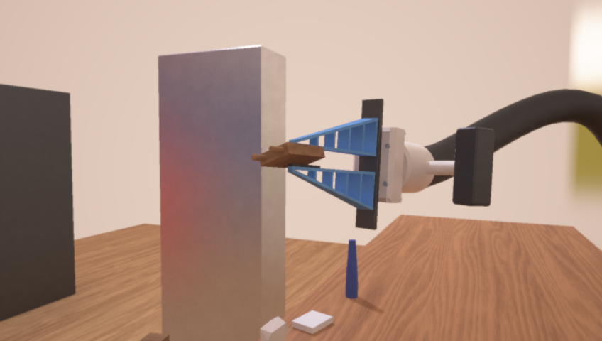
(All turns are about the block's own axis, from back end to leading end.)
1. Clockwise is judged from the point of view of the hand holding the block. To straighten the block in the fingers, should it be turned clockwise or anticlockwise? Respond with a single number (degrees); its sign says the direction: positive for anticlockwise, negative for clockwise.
20
